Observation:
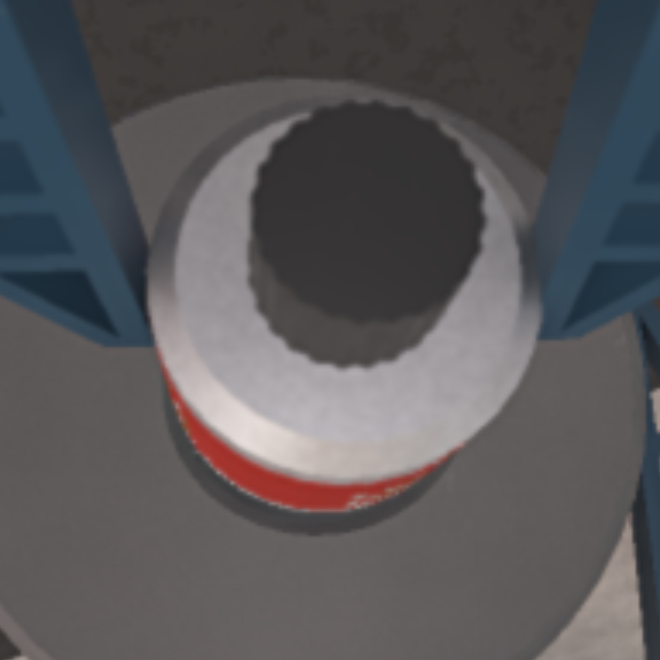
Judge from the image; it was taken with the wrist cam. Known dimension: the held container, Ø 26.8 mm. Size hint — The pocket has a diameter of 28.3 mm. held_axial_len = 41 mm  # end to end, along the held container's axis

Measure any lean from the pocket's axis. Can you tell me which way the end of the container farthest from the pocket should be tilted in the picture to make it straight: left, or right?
Left

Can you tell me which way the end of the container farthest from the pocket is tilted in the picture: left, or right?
Right

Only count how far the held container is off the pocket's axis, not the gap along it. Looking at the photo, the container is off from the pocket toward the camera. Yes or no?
Yes

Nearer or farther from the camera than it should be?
nearer

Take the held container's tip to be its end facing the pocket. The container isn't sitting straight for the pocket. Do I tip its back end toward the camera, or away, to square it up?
Away
